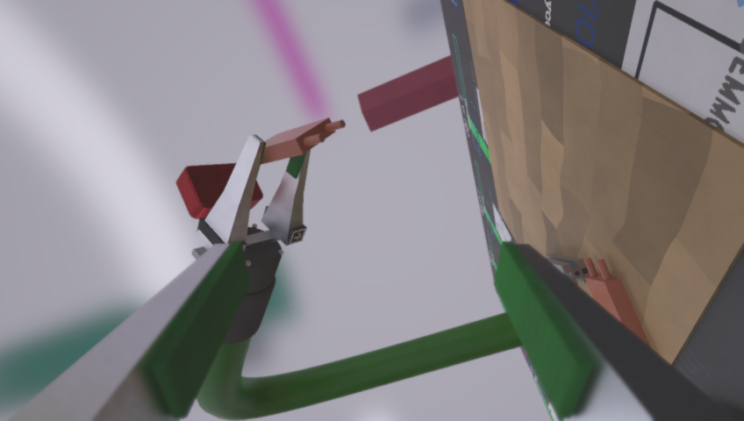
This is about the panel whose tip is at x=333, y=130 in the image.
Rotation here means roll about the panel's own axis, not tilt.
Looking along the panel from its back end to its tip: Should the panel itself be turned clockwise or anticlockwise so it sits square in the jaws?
anticlockwise
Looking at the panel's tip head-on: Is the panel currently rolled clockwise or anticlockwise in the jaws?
anticlockwise
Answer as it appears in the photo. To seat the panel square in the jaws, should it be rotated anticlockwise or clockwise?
clockwise
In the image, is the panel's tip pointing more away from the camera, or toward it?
toward
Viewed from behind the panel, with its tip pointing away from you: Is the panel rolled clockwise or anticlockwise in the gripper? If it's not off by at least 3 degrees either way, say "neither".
clockwise
